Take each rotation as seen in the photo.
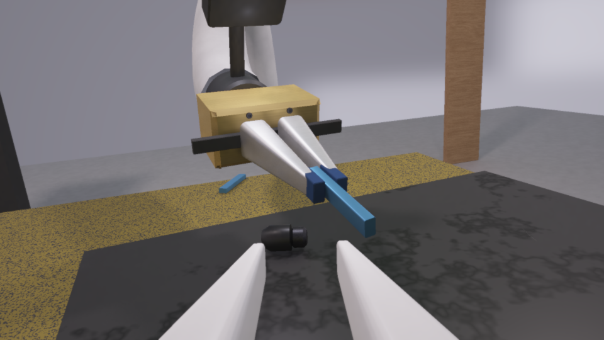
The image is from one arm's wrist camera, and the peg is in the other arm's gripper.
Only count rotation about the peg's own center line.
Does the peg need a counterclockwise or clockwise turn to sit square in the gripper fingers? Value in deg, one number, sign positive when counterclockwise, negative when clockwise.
-7
